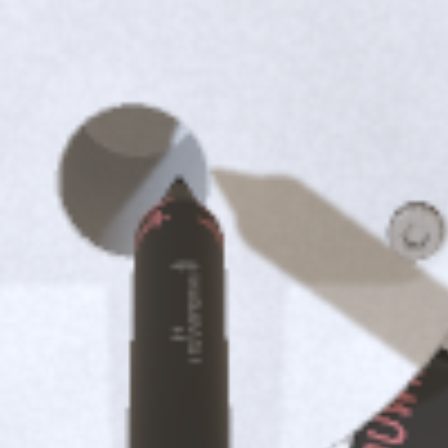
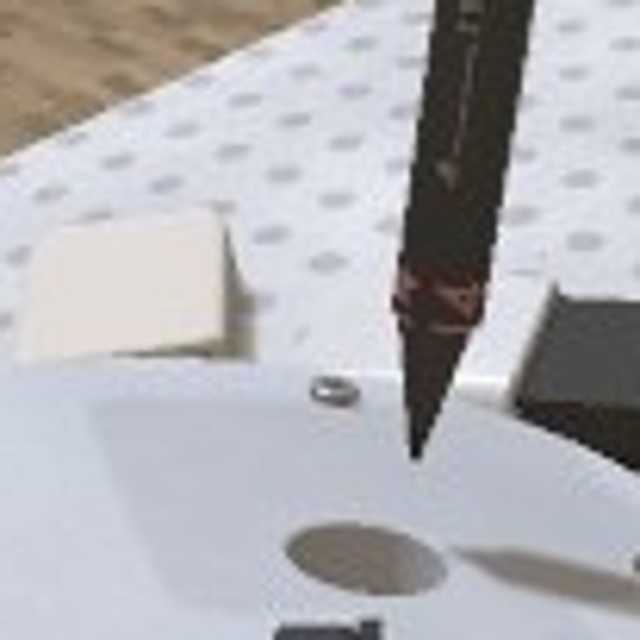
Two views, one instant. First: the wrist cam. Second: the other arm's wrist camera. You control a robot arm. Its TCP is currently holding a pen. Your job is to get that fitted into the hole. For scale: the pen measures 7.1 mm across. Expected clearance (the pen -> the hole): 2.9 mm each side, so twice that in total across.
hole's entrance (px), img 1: [134, 184]
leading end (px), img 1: [179, 180]
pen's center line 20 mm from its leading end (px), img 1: [179, 291]
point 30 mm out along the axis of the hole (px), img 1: [128, 350]
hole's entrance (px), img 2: [369, 556]
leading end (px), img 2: [414, 460]
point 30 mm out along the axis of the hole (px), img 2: [424, 175]
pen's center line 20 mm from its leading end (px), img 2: [452, 211]
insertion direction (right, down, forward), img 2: [-0.18, 0.89, 0.43]
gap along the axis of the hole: 6.8 mm
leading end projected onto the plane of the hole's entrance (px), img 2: [402, 538]
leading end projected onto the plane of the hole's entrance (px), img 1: [179, 146]

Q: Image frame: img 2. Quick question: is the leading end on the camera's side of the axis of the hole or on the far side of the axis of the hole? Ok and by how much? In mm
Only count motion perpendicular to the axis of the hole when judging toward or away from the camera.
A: 4.4 mm to the far side

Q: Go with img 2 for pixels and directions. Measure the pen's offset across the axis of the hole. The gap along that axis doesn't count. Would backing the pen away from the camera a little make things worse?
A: Yes

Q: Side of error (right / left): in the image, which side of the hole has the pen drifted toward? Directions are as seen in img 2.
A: Right

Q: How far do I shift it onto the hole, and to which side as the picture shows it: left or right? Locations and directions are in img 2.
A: 2.4 mm to the left
